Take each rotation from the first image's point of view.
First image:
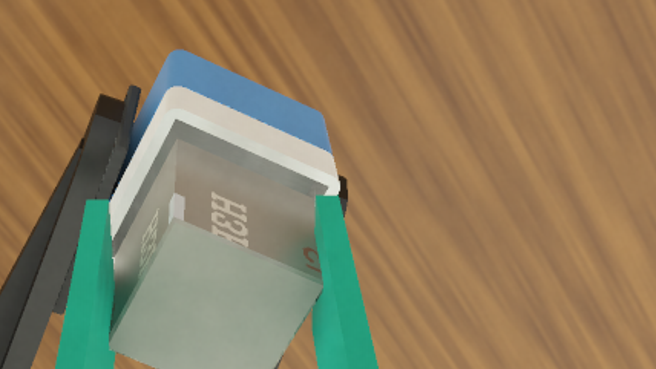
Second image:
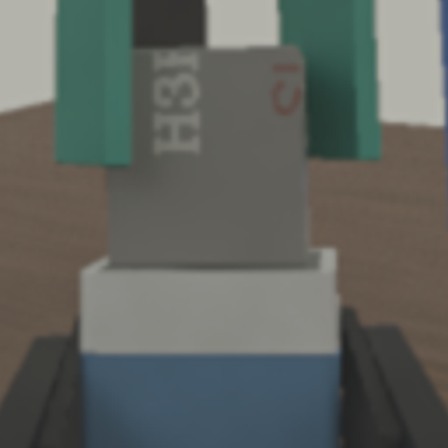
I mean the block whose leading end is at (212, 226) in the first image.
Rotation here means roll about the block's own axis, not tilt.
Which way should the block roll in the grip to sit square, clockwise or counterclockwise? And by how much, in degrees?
Counterclockwise, 27.3 degrees
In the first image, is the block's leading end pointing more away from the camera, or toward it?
Away
